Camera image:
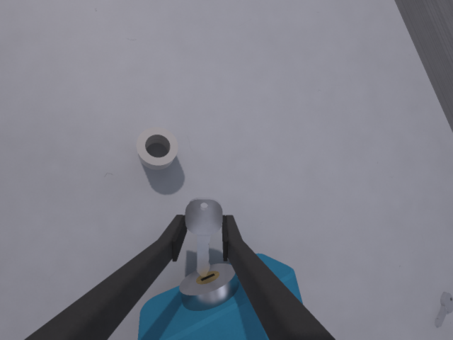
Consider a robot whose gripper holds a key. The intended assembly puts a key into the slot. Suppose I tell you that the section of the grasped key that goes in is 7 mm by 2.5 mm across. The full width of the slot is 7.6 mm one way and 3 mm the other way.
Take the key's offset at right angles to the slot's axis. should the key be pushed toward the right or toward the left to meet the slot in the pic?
toward the right
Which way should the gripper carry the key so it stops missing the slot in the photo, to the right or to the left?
It should carry it to the right.
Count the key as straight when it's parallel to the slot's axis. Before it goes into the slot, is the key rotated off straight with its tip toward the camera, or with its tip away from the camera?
It's rotated with its tip away from the camera.
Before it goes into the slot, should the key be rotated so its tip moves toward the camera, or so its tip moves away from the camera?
It should be rotated so its tip moves toward the camera.
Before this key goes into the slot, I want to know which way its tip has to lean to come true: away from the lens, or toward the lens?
Toward the lens
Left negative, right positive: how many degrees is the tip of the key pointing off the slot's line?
-12°
